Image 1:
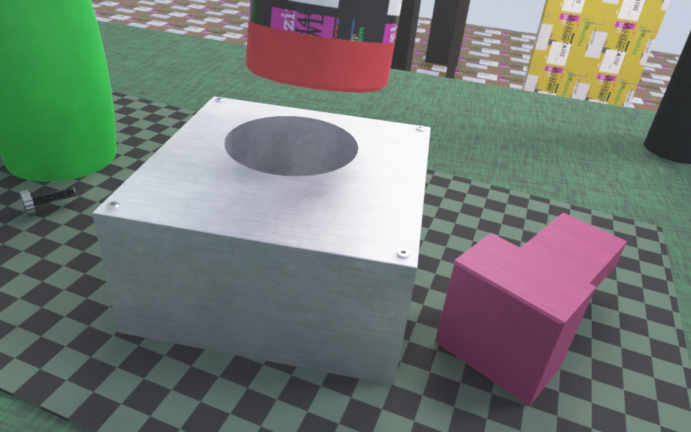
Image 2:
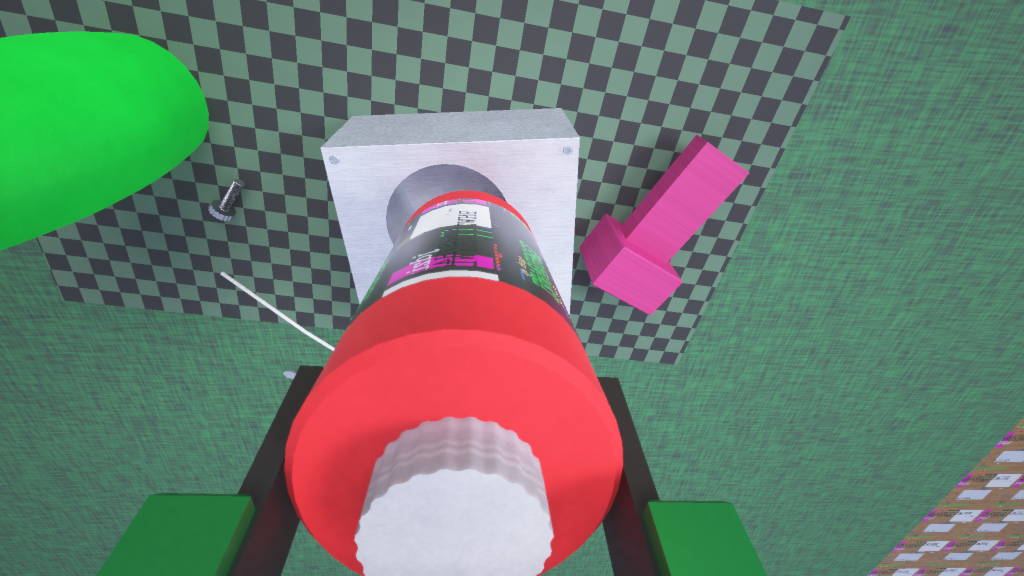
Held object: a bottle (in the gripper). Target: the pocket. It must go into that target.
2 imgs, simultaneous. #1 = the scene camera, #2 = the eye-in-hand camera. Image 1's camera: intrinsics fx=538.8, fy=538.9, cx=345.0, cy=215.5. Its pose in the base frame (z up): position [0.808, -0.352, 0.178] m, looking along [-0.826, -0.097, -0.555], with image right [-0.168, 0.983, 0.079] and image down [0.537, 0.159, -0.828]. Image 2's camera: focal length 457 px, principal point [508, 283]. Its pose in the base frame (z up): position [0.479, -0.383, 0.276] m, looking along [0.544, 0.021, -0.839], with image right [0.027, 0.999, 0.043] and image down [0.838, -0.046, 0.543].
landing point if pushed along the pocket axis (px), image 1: [313, 147]
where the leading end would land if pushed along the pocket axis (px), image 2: [470, 226]
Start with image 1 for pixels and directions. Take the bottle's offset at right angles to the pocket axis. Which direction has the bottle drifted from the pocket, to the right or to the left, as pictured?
It has drifted to the right.
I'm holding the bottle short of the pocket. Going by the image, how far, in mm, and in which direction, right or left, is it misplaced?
10.1 mm, right
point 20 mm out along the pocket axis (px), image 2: [446, 243]
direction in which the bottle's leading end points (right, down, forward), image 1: [-0.14, 0.91, 0.38]
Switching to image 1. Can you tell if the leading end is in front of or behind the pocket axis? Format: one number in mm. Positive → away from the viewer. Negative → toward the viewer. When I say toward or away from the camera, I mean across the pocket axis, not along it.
-3.3
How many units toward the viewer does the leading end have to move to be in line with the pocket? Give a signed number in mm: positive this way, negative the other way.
-3.3
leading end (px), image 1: [316, 77]
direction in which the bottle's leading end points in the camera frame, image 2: [-0.07, -0.36, 0.93]
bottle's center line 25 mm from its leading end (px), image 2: [467, 278]
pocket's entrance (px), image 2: [449, 225]
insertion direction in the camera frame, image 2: [-0.04, -0.54, 0.84]
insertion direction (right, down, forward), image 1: [-0.08, 0.83, 0.55]
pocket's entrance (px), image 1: [292, 142]
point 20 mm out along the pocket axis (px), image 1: [293, 103]
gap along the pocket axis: 34.0 mm
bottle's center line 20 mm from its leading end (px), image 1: [322, 30]
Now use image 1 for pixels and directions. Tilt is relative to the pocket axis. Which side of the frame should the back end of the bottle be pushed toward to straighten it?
Left
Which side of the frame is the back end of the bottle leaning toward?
Right
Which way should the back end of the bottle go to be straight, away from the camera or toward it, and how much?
Toward the camera, 11 degrees.
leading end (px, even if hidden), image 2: [468, 258]
